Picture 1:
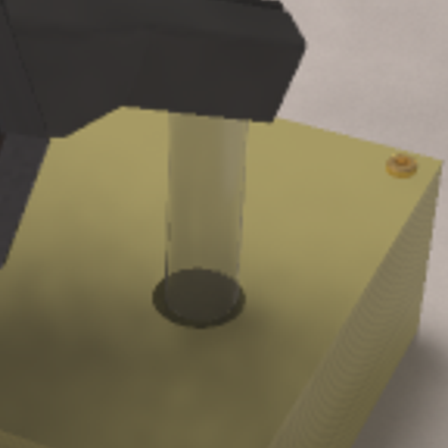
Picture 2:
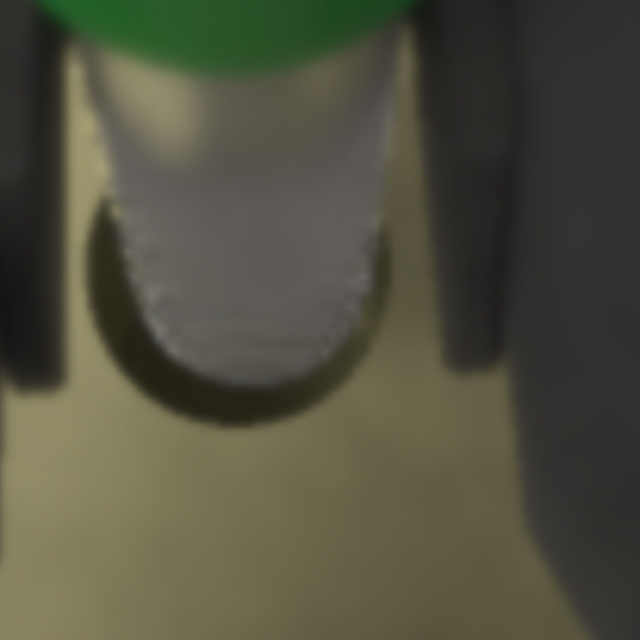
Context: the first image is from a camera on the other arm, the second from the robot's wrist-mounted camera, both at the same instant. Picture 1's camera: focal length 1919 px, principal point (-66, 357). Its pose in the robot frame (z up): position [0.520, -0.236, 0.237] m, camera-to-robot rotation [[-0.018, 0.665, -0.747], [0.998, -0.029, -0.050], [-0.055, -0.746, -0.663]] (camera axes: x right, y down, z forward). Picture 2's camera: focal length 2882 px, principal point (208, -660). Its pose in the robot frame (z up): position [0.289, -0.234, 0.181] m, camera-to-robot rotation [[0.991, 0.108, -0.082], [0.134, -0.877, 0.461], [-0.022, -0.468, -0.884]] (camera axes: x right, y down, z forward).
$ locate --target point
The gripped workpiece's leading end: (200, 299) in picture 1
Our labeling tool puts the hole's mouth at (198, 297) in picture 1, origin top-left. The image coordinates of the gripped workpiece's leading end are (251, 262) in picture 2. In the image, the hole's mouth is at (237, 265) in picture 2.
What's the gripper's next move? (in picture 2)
It's lined up and straight, so push it straight in.
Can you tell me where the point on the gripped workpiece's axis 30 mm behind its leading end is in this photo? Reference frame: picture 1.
(207, 144)
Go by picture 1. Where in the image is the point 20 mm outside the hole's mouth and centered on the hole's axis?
(203, 196)
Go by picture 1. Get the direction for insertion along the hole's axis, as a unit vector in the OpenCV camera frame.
[0.06, 0.75, 0.66]
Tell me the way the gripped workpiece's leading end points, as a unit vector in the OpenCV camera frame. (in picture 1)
[0.06, 0.75, 0.66]
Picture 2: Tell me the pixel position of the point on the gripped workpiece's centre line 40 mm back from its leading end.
(240, 53)
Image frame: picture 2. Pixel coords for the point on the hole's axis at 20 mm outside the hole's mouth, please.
(230, 177)
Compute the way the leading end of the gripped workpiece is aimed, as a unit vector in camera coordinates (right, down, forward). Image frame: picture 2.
[0.02, 0.47, 0.88]
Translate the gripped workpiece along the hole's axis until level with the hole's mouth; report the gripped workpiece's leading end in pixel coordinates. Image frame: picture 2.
(252, 262)
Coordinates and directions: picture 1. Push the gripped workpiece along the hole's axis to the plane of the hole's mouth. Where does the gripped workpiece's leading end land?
(200, 300)
